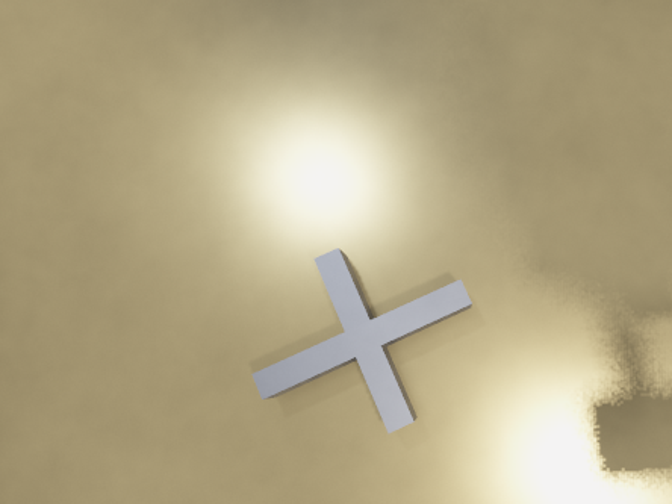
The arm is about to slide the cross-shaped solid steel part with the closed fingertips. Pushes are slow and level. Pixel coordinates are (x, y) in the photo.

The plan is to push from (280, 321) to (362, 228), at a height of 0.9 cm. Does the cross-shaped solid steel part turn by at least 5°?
Yes
